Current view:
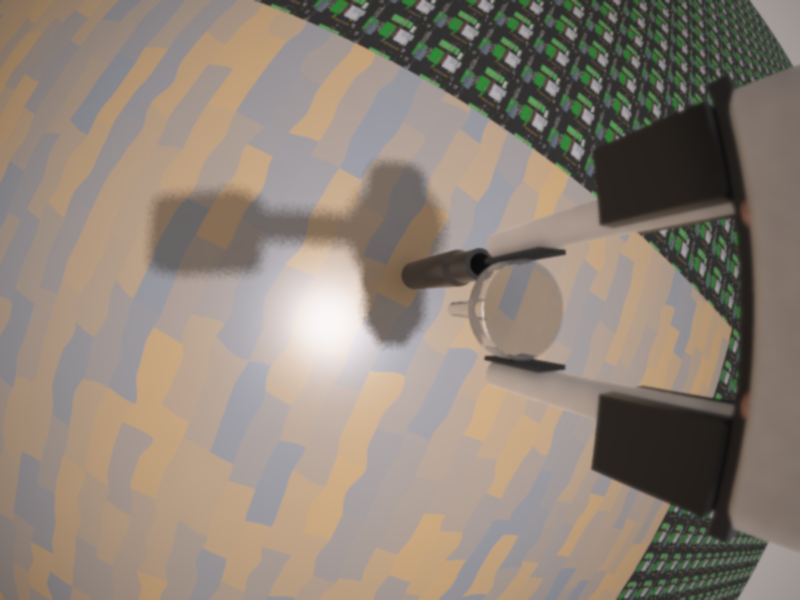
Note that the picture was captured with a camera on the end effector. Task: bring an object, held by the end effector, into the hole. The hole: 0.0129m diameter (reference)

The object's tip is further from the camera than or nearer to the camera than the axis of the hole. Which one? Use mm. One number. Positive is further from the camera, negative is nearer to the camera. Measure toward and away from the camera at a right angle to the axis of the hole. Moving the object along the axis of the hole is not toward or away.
-19.7
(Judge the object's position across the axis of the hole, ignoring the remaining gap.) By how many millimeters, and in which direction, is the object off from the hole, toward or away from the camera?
19.7 mm toward the camera
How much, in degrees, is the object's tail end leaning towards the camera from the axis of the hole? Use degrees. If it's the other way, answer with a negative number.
-2.1
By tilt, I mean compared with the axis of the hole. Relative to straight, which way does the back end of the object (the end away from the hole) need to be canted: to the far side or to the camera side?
Camera side
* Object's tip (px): (454, 309)
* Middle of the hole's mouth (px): (480, 264)
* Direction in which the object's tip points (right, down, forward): [-0.30, 0.02, 0.95]
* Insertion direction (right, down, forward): [-0.26, -0.01, 0.96]
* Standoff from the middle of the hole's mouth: 6.7 mm
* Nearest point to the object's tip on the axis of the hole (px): (486, 263)
